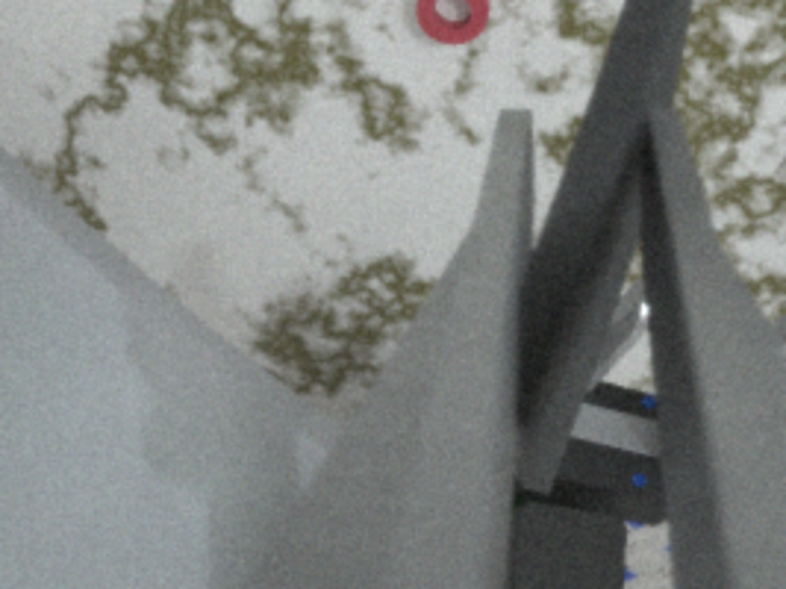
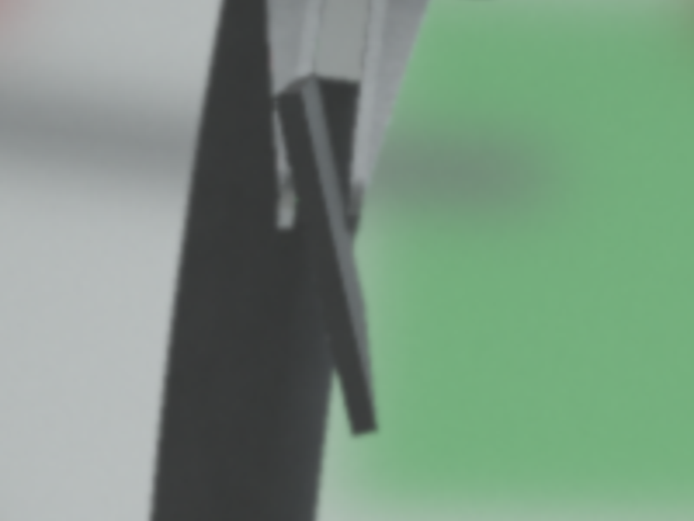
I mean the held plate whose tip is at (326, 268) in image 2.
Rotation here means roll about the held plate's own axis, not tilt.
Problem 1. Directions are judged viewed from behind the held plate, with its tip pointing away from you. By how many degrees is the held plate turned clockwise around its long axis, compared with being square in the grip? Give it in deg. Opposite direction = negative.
18
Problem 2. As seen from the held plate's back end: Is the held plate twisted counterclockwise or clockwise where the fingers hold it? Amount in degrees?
clockwise, 18°
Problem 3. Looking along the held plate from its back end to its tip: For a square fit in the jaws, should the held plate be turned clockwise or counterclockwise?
counterclockwise
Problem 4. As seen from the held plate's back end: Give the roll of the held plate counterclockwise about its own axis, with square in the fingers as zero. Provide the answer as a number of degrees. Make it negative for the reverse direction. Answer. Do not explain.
-18
